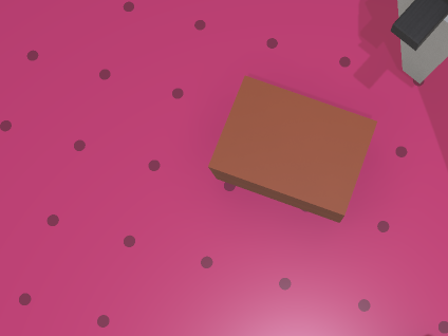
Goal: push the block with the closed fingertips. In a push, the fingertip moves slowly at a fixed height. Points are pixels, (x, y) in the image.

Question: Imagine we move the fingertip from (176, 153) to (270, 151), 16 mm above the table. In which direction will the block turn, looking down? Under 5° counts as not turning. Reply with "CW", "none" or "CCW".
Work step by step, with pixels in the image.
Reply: In the image, it goes mostly right.
The center of mass is at (293, 151).
The push's line passes through the center of mass.
Pushing right, through the center of mass, slides it with almost no turn.
Answer: none
